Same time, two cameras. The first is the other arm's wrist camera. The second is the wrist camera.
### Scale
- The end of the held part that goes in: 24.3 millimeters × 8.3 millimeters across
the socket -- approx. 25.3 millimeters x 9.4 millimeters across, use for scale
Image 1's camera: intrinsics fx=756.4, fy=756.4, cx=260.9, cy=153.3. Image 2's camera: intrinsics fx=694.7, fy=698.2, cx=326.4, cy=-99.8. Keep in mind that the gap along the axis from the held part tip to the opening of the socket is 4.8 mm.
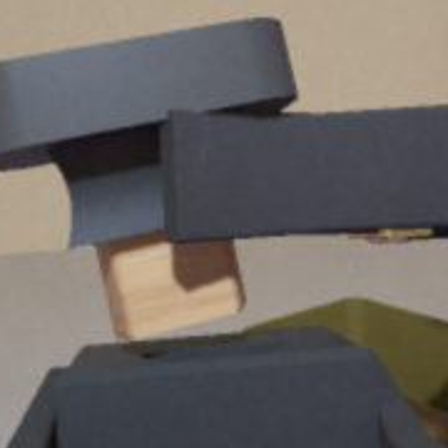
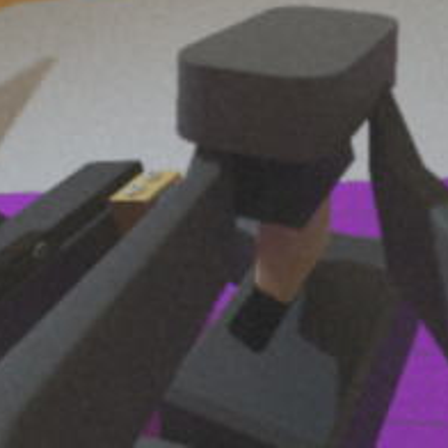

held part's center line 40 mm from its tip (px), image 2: (299, 71)
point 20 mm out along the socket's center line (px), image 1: (206, 234)
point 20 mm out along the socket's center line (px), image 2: (266, 209)
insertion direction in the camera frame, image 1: [0.07, 0.99, -0.10]
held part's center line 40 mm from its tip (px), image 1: (136, 102)
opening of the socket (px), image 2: (270, 298)
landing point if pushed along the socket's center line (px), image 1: (186, 351)
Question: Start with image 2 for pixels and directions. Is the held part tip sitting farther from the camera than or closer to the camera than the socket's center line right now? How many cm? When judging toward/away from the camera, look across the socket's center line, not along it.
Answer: farther, 0.26 cm
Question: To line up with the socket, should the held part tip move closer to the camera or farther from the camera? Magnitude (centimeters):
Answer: closer, 0.26 cm
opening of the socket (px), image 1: (213, 352)
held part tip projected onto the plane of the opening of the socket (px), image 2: (293, 287)
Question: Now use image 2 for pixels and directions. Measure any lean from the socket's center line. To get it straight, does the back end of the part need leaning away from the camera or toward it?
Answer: Toward the camera
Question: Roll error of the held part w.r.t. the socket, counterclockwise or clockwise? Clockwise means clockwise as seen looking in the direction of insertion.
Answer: counterclockwise
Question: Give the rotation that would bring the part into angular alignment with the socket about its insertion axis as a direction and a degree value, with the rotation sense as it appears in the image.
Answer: clockwise 4 deg
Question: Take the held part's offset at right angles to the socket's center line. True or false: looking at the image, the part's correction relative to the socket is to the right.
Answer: False
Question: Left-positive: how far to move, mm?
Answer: 4.7 mm
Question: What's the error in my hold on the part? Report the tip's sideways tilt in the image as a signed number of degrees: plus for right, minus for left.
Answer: -4°
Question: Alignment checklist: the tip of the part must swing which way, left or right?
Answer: right
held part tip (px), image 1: (184, 323)
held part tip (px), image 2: (293, 266)
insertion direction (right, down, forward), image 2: [0.02, 0.98, 0.20]
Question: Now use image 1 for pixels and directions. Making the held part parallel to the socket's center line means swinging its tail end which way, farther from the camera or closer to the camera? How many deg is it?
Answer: farther, 1 deg
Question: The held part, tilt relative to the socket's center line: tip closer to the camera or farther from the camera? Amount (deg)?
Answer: farther, 1 deg
